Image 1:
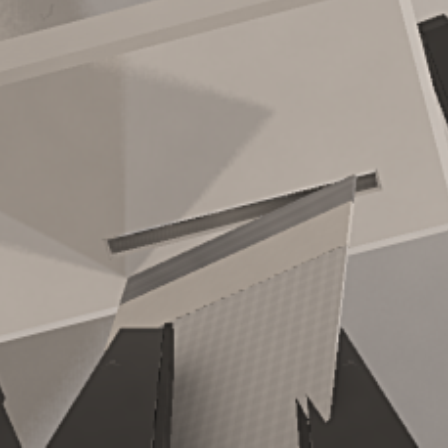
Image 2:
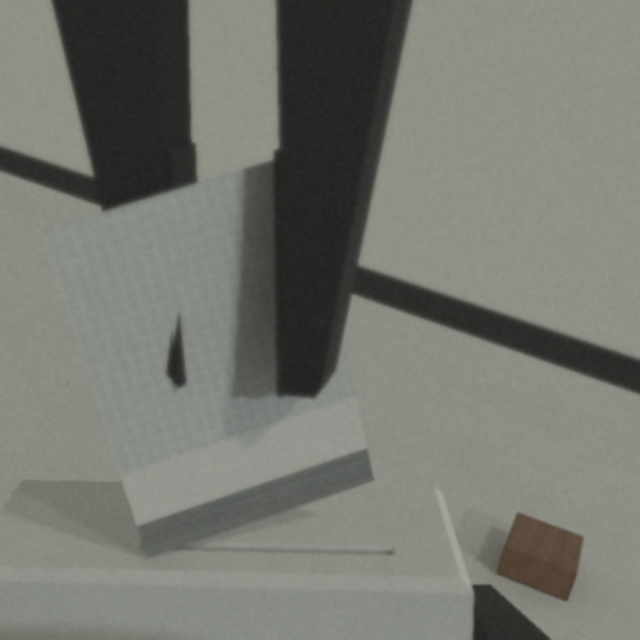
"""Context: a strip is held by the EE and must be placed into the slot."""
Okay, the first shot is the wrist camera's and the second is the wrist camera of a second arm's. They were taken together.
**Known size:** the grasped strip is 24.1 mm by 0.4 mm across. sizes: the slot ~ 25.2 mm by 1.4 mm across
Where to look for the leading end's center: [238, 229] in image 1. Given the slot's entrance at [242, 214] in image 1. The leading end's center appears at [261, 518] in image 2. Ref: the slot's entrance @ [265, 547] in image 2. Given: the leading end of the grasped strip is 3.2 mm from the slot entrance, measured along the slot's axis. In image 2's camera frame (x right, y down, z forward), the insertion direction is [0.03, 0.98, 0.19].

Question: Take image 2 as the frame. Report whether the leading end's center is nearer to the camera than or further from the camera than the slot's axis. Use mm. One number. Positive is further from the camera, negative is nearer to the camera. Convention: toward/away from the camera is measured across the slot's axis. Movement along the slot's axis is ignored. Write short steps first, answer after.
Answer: Image 2: leading end at [261, 518], slot at [265, 547]
Image 1: leading end at [238, 229], slot at [242, 214]
Let g be the gap along the axis, d the offset away from image 2's camera, and s the offset to the right in image 2
s ≈ -0.3 mm
In image 2 it looks 2.9 mm out along the axis: 0.91 g + 0.42 d = 2.9
In image 1 it looks 1.3 mm out along the axis: 0.34 g - 0.89 d - 0.29 s = 1.3
Solving: g = 3.2 mm, d = -0.1 mm
Answer: -0.1
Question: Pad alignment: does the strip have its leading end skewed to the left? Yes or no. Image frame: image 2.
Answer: no
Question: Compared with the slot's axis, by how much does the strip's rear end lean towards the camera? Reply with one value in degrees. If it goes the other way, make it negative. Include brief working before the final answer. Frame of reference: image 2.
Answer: If it were straight, the strip would be seen about 67° from end-on
It's seen about 55° from end-on
Its rear end leans 67 - 55 = 12° nearer to the camera, so its leading end points further from the camera
Answer: 12
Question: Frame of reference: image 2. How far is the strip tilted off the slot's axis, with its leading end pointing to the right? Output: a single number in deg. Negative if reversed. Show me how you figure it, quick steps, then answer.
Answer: Leading end at [261, 518]
30 mm back along its center line: [188, 247]
If it were straight, that would be at [257, 221]
The difference has a component of 66.7 px to the left
At about 10.84 px/mm, that's 66.7 / 10.84 = 6.2 mm
Its rear end leans asin(6.2 / 30) = 12° that way, so its leading end points to the right
Answer: 12
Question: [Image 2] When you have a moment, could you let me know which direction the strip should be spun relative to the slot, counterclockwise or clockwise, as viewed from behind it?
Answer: Clockwise
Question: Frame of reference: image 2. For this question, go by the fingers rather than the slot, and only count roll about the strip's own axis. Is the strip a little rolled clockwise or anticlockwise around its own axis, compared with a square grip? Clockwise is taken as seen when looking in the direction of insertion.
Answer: anticlockwise
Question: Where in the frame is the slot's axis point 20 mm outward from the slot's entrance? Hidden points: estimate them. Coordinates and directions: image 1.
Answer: [241, 302]
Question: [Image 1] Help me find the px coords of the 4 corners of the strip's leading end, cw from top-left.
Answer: [133, 275], [348, 176], [350, 180], [135, 278]
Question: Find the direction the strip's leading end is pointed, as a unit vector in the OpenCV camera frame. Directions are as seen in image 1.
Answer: [0.15, -0.43, 0.89]
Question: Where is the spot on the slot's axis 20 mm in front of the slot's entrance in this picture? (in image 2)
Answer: [262, 355]
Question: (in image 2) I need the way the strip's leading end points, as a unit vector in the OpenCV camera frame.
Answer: [0.24, 0.89, 0.38]
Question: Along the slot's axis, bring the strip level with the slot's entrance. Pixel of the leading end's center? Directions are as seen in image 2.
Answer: [262, 548]
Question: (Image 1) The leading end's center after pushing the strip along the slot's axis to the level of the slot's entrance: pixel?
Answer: [238, 216]
